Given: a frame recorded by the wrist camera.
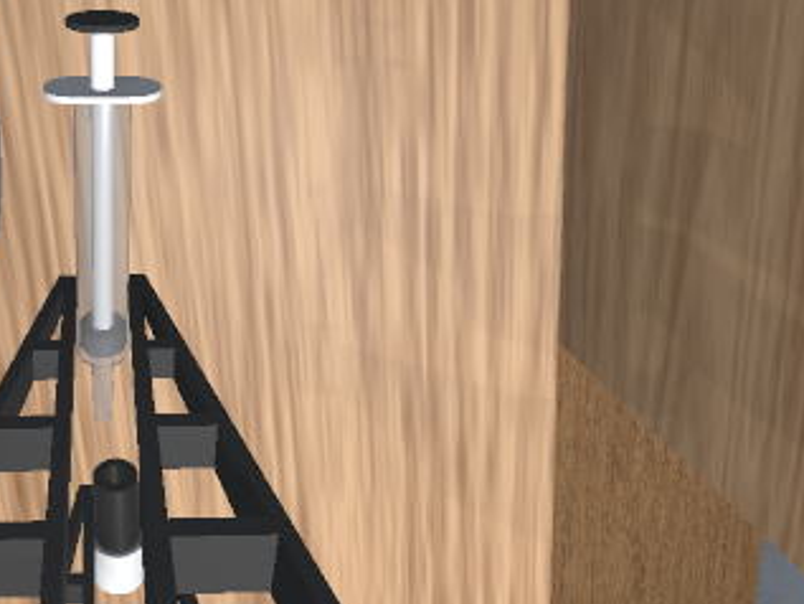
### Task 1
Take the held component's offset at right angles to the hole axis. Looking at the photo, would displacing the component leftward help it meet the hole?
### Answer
No

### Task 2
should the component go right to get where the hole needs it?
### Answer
yes

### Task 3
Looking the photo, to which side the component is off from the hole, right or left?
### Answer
Left

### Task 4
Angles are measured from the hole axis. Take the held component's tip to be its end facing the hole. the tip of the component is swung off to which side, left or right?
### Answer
left

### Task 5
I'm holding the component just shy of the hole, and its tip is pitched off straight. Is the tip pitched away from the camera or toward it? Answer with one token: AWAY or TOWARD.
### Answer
AWAY

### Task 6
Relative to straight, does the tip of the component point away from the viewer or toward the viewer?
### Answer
away

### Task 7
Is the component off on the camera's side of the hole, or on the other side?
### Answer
the camera's side

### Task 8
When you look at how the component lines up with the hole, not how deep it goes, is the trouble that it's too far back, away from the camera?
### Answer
No

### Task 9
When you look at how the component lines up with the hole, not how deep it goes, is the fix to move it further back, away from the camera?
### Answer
Yes
